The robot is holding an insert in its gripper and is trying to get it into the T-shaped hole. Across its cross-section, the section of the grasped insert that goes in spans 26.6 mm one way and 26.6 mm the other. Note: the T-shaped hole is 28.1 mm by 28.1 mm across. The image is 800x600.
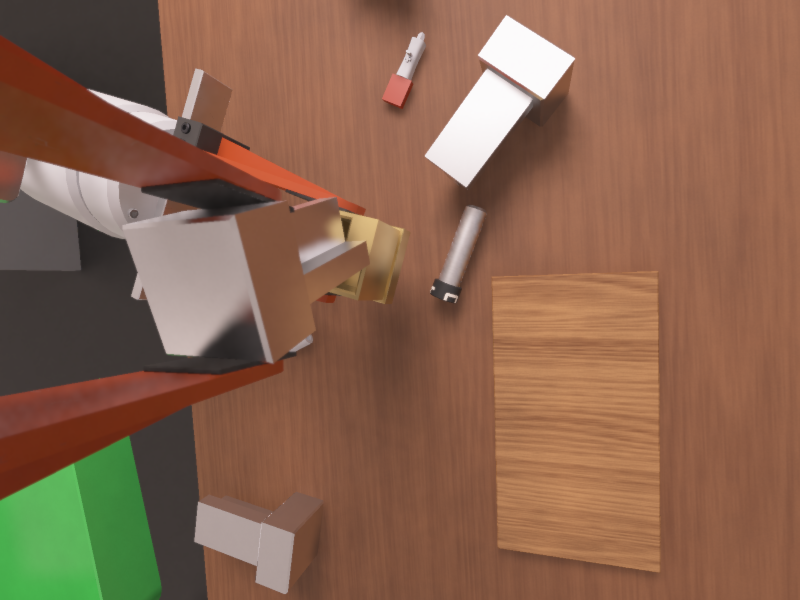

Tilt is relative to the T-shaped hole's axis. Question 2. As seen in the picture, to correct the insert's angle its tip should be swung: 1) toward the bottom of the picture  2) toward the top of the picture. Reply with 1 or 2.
1
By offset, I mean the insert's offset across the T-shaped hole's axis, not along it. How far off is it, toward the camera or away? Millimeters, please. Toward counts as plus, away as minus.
+2 mm
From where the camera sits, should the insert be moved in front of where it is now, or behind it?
behind
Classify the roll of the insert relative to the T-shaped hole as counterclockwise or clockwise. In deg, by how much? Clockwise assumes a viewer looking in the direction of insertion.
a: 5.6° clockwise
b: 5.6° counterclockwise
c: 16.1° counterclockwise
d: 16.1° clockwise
c
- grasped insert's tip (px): (334, 232)
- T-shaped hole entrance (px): (331, 250)
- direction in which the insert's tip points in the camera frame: [0.37, -0.36, 0.86]
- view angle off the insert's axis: 33.1°
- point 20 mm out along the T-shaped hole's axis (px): (307, 244)
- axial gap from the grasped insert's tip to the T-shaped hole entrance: 6 mm
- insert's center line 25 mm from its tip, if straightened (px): (302, 221)
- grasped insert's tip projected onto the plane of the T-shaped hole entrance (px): (341, 234)
